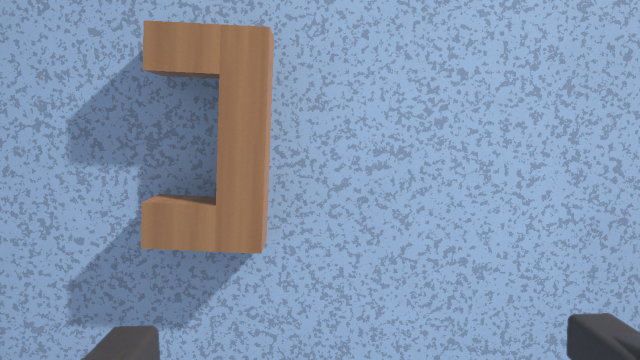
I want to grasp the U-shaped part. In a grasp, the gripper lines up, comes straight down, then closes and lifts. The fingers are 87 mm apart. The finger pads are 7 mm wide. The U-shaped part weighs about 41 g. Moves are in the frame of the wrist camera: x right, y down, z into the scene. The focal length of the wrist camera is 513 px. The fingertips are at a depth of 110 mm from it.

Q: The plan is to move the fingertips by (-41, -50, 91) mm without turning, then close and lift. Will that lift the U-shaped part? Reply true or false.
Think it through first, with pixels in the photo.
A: Open fingertips: (126, 143) and (349, 138)
Their height above the table: 27 mm
Way in: clear.
Between the pads: nothing. They close 2 mm short of it.
Answer: false
